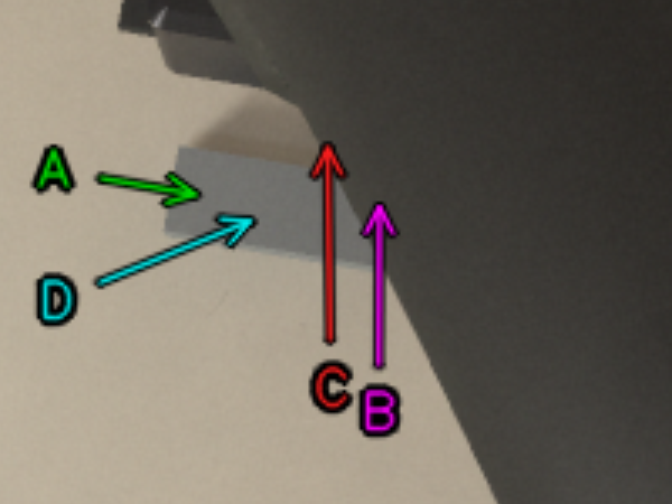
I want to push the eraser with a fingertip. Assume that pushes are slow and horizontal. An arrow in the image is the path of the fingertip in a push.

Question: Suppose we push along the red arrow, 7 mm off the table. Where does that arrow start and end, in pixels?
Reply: From (330, 340) to (327, 148)

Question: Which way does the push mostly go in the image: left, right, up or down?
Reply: up

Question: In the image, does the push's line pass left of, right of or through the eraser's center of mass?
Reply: Right of it

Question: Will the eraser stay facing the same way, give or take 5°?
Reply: No.
